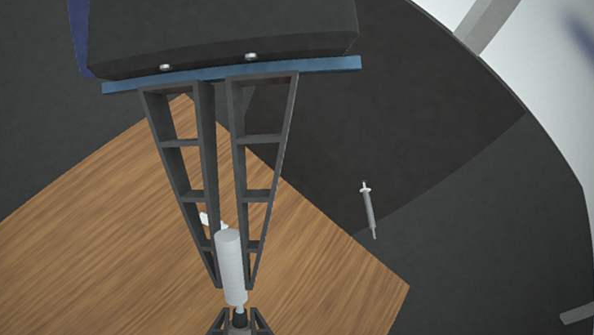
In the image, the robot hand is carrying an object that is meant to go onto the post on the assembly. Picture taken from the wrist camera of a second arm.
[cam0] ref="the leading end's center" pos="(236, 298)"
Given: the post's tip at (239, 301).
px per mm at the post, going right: 2.0
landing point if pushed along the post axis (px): (236, 300)
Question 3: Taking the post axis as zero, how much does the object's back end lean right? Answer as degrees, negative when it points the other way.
-6
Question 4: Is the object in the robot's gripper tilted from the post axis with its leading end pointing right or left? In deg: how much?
right, 6 deg
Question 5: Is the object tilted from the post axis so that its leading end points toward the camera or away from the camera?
away
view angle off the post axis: 53 deg
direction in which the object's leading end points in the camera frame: [0.10, 0.97, 0.20]
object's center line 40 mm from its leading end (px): (227, 235)
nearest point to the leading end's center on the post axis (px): (239, 299)
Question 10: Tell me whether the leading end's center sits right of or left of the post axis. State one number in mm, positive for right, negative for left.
-2
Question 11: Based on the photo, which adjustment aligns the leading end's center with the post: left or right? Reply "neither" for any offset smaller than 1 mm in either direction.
right
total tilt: 12 deg
